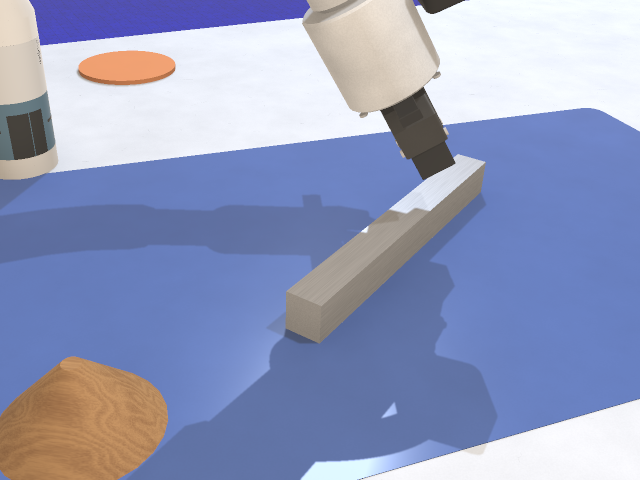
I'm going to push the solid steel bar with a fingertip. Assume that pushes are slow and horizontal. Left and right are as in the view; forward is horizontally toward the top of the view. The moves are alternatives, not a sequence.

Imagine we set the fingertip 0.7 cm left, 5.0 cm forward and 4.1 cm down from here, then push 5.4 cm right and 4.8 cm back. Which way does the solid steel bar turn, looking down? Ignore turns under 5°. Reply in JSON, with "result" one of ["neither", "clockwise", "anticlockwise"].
{"result": "clockwise"}

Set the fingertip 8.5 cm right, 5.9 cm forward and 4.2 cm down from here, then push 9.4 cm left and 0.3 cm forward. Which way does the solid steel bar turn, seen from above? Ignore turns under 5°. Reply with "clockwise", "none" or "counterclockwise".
counterclockwise

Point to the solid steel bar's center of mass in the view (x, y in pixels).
(400, 233)

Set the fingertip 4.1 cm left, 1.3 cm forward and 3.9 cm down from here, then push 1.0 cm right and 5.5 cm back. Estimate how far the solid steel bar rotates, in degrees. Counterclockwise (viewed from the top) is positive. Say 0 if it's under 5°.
11

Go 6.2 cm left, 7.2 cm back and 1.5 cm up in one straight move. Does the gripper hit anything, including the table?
No

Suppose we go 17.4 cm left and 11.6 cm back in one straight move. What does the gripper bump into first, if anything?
Nothing

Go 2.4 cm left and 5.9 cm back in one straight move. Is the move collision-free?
Yes.
